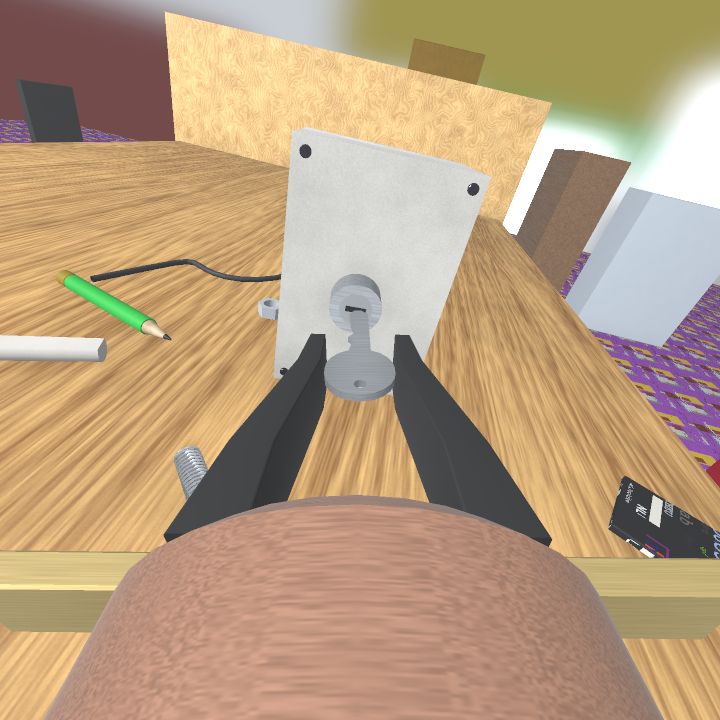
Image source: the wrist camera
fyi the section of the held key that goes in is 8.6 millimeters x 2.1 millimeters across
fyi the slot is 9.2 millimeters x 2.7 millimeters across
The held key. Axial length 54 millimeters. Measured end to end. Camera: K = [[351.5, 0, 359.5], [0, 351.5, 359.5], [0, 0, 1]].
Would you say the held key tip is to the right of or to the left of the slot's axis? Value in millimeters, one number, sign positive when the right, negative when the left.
+0.9
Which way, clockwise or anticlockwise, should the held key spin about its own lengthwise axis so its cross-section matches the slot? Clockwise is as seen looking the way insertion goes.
clockwise
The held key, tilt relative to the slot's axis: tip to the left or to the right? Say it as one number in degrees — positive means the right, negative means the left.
-1
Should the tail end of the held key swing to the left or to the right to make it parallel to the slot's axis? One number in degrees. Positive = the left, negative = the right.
+1
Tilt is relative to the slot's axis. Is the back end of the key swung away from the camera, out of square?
Yes
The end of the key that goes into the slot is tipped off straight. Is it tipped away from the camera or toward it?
toward
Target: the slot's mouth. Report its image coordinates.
(355, 310)
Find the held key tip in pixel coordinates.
(357, 312)
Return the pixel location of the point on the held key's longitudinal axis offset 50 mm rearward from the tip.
(360, 388)
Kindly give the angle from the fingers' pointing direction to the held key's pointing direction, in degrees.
5°
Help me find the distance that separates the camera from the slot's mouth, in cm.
15.6 cm
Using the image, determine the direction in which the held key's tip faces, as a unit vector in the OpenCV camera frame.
[-0.02, -0.60, 0.80]
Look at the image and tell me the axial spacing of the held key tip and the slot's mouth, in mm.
2.0 mm
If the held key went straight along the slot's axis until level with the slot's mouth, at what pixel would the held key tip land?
(357, 310)
